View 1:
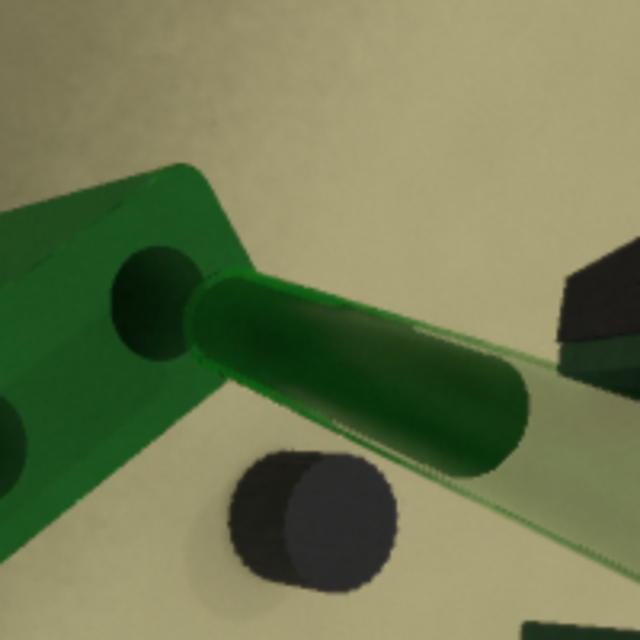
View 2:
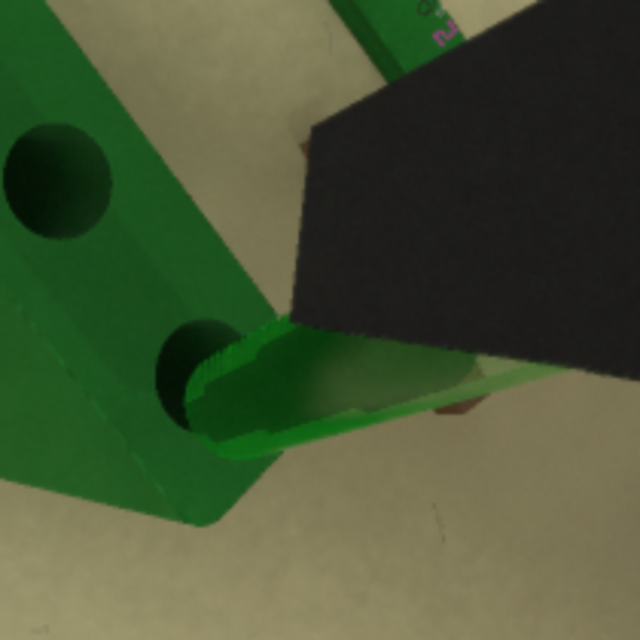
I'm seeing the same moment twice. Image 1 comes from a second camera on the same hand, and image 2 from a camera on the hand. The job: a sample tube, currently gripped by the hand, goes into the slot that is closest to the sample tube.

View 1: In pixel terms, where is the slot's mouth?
(160, 303)
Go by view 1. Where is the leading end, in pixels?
(229, 319)
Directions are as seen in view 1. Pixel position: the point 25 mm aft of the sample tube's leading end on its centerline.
(336, 362)
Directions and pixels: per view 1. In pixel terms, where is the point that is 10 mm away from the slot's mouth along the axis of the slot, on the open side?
(208, 298)
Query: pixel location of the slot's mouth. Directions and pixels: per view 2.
(206, 376)
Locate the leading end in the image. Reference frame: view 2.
(235, 405)
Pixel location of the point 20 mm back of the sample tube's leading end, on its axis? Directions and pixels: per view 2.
(296, 380)
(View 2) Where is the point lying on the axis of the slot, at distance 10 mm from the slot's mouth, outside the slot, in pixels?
(251, 377)
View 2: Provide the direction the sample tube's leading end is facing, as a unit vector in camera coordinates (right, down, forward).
[-0.19, 0.29, 0.94]
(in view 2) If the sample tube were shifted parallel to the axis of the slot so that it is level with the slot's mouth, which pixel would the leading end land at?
(191, 402)
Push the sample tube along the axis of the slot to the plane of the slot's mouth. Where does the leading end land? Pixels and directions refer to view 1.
(180, 323)
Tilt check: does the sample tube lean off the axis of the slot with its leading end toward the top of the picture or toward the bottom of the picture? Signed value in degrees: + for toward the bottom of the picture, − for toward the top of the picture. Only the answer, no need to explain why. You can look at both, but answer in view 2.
+8.0
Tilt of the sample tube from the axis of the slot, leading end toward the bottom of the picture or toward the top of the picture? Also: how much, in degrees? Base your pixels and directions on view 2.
8.0 degrees down
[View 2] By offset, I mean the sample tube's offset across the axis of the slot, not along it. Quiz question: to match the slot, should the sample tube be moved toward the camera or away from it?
Away from it
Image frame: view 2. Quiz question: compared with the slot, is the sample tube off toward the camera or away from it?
Toward it
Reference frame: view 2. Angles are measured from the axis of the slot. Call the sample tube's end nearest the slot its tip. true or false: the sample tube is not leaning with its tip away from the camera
false
